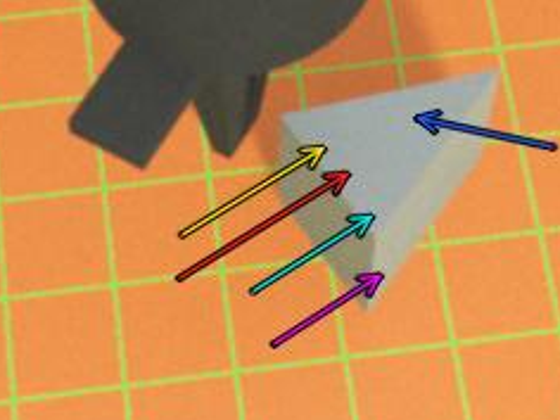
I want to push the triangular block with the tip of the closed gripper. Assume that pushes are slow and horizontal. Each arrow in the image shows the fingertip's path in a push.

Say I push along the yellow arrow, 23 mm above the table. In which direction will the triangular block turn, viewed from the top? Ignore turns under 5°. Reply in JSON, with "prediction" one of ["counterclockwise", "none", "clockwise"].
{"prediction": "clockwise"}
